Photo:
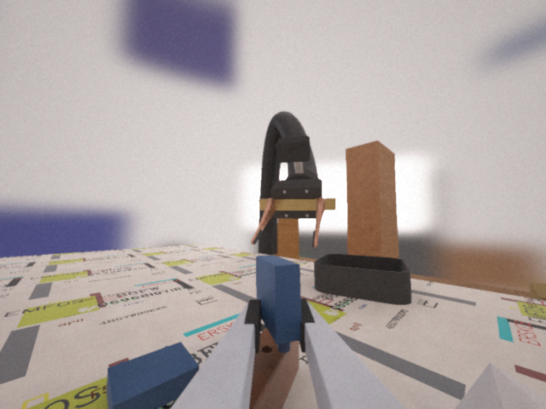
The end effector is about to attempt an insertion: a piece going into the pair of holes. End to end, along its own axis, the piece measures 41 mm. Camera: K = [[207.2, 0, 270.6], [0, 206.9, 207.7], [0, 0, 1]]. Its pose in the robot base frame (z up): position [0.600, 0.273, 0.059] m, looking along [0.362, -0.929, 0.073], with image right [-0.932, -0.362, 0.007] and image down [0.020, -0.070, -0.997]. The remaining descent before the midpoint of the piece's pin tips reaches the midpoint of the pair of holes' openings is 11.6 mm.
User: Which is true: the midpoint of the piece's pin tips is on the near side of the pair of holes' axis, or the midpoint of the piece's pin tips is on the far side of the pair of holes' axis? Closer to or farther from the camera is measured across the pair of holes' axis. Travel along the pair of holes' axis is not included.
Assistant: far side
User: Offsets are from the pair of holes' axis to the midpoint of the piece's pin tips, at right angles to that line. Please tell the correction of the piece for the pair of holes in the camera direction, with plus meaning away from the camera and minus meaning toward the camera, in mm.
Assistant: -2 mm
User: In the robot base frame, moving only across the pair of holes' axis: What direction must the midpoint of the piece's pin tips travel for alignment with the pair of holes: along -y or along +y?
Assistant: +y
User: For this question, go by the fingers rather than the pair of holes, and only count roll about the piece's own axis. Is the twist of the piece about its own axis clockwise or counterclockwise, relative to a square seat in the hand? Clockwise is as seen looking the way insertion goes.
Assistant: counterclockwise
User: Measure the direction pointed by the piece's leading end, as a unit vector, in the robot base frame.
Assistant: [-0.04, 0.03, -1.00]
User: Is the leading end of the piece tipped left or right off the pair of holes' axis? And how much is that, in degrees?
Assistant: right, 1°
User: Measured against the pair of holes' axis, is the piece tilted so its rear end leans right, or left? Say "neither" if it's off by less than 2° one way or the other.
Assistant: neither
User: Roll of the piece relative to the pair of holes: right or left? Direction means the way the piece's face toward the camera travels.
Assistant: right
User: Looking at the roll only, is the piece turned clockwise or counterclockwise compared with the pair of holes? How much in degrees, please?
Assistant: counterclockwise, 39°
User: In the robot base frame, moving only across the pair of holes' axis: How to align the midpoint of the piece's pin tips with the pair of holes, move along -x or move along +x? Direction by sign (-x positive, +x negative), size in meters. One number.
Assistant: -0.008
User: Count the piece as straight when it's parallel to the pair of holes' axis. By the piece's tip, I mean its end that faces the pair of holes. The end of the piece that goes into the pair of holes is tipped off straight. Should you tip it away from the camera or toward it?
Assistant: away
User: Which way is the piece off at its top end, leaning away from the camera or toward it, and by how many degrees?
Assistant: Away from the camera, 2°
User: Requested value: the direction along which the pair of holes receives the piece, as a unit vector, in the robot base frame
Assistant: [0.00, 0.00, -1.00]
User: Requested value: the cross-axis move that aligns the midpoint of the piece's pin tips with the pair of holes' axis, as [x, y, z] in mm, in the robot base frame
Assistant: [8.4, 5.6, 0.0]
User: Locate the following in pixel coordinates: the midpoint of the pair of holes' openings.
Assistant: (256, 362)
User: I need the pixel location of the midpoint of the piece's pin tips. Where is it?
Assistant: (275, 337)
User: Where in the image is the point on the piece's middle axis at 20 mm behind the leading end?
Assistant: (275, 298)
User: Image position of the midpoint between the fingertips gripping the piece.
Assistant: (277, 310)
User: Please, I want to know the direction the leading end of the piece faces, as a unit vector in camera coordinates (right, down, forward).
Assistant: [0.02, 0.99, -0.11]
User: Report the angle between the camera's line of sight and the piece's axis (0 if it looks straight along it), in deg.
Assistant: 65°
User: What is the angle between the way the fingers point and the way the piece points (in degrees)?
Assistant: 96°
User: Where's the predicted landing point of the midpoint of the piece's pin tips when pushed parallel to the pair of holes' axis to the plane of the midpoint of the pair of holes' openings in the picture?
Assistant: (275, 359)
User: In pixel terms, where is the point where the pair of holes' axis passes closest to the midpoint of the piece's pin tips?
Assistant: (257, 339)
